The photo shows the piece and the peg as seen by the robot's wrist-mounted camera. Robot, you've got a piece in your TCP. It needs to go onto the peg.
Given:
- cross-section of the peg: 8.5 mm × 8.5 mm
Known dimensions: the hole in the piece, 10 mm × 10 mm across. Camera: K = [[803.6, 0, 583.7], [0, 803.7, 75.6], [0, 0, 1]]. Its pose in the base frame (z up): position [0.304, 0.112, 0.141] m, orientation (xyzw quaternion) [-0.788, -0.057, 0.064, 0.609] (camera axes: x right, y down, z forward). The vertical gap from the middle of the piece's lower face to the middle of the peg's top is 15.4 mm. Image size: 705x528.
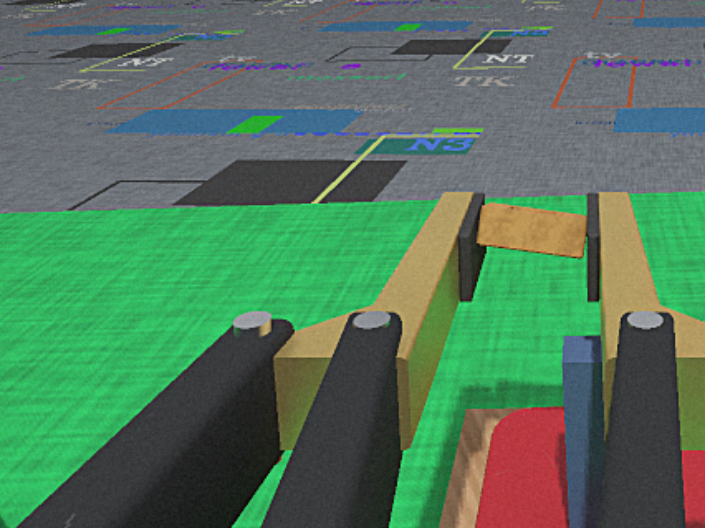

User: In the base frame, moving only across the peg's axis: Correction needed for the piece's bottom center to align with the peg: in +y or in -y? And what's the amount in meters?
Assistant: -y, 0.0085 m
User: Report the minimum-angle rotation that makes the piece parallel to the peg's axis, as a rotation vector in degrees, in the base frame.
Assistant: [23, -6, 0]
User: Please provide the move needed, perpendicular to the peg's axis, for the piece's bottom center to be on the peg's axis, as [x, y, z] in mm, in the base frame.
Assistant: [11.4, -8.5, 0.0]
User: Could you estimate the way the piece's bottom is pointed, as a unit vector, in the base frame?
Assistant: [-0.10, -0.39, -0.92]
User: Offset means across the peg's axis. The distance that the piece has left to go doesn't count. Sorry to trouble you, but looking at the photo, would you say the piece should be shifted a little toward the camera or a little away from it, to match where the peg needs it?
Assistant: toward
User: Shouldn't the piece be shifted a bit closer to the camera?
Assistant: Yes
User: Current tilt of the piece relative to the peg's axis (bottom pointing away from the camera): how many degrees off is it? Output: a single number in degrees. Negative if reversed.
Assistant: -21
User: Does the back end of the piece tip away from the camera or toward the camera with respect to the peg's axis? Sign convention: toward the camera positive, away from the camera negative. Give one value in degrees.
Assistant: -21
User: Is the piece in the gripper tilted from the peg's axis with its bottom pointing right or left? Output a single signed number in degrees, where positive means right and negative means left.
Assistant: -11
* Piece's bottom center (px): (531, 247)
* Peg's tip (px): (585, 348)
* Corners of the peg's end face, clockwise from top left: (563, 336), (608, 335), (609, 361), (562, 362)
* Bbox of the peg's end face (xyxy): [562, 335, 609, 362]
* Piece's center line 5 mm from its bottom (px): (535, 220)
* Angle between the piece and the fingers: 108°
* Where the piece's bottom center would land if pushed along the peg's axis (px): (535, 319)
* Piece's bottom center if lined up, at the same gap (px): (583, 272)
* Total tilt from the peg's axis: 24°
